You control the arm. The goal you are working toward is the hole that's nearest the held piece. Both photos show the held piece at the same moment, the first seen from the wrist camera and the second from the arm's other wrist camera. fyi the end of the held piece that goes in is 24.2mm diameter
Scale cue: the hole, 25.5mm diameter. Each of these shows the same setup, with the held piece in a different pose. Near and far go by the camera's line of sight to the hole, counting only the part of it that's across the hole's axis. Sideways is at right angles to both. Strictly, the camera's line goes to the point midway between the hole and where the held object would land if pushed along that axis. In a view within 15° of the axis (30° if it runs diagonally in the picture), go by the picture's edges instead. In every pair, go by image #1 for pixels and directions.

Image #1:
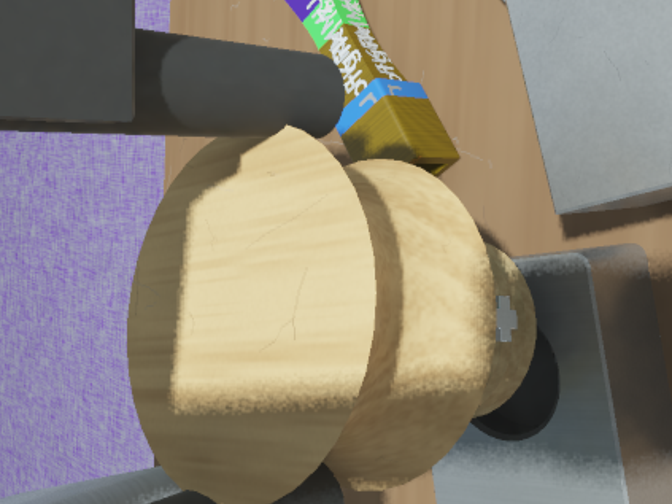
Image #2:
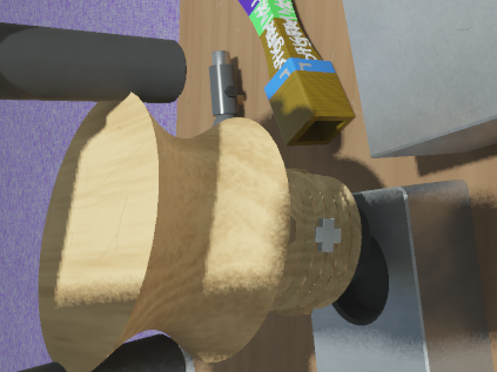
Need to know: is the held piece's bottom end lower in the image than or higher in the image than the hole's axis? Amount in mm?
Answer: 9.0 mm higher
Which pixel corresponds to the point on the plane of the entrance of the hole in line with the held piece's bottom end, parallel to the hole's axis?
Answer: (489, 326)
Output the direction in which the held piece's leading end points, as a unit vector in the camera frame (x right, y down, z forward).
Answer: [0.66, 0.20, 0.72]

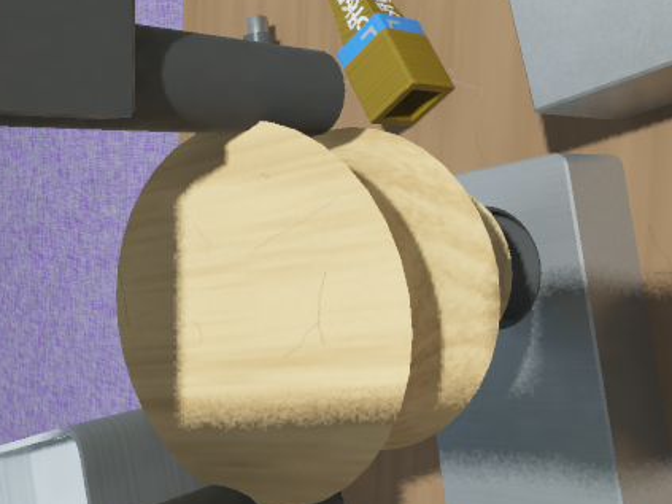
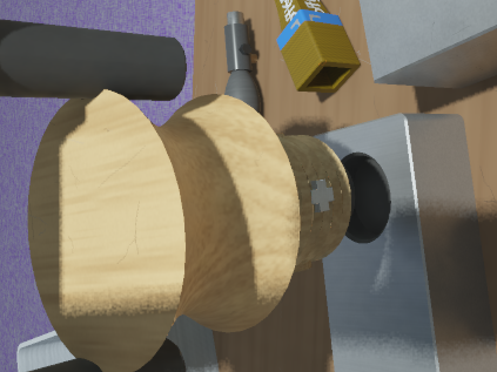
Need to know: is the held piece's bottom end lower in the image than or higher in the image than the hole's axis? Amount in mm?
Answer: 2.0 mm higher
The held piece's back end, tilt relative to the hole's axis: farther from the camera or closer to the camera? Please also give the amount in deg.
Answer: 10° closer
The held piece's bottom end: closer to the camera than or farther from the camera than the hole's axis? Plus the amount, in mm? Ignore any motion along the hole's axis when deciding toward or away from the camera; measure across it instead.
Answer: 0.9 mm closer
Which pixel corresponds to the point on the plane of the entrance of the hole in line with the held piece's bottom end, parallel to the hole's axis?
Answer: (488, 258)
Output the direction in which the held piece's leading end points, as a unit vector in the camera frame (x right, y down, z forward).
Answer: [0.54, 0.00, 0.84]

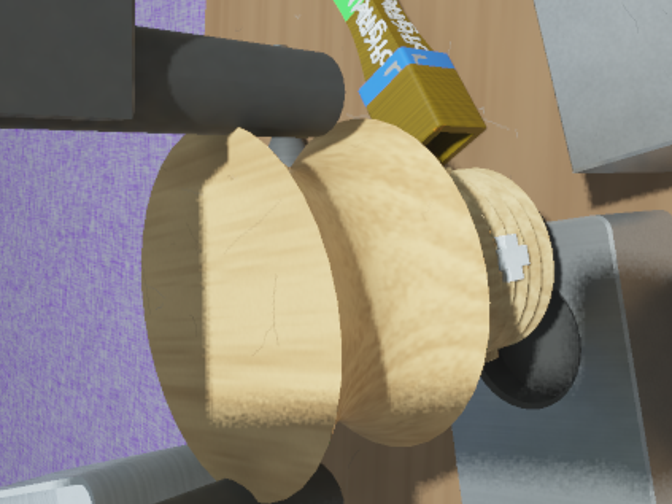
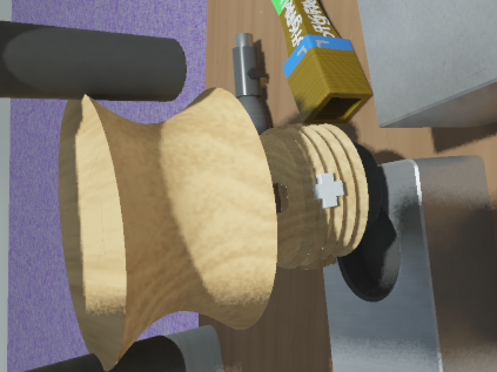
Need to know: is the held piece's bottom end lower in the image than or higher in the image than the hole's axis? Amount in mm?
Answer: 17.1 mm higher
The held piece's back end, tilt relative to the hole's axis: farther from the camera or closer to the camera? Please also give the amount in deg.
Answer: 4° farther
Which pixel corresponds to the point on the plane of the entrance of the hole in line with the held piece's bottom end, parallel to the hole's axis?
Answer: (514, 250)
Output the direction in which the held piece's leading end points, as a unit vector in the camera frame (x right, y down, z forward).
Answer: [0.76, -0.06, 0.65]

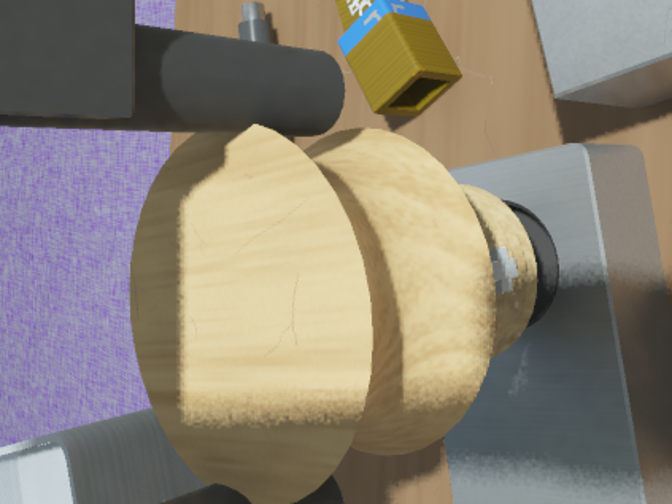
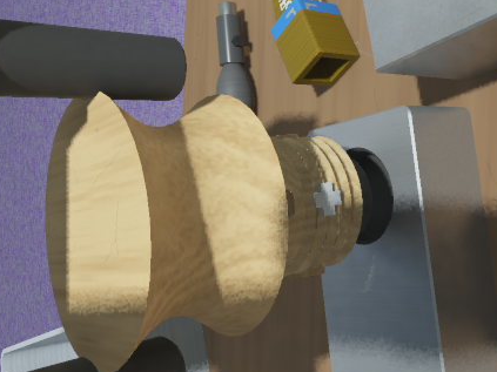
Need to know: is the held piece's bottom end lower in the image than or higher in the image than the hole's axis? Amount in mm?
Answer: 0.0 mm
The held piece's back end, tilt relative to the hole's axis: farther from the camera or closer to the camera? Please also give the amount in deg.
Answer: 0°
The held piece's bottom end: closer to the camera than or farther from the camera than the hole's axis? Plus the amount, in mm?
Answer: 0.0 mm
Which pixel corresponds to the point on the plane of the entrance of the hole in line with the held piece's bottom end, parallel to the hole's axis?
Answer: (500, 265)
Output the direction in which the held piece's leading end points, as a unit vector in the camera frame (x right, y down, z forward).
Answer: [0.67, 0.00, 0.74]
